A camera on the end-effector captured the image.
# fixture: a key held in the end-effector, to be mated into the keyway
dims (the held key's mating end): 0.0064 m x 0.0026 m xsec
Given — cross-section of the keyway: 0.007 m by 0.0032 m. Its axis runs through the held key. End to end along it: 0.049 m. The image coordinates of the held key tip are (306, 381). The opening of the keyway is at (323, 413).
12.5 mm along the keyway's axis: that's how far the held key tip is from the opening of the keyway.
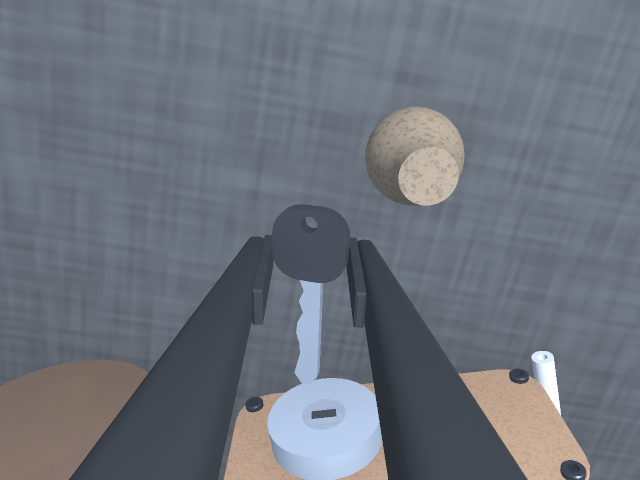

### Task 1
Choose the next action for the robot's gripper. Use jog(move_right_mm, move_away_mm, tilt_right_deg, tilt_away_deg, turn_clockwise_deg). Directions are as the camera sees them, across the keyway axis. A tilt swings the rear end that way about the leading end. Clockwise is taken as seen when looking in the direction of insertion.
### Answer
jog(3.2, 0.8, -9, 2, -16)
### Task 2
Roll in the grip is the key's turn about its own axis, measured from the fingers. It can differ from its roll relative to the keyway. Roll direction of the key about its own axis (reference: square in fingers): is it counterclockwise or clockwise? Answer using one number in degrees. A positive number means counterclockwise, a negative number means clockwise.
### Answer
-15.7
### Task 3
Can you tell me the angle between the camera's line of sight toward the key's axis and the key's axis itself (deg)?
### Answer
52.2
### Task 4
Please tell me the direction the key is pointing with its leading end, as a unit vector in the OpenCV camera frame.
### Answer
[-0.03, 0.92, 0.39]
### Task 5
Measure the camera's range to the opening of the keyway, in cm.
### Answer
15.6 cm
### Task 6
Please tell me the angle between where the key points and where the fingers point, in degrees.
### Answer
90.0
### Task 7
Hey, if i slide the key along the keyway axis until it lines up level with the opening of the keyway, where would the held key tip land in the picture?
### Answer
(312, 417)
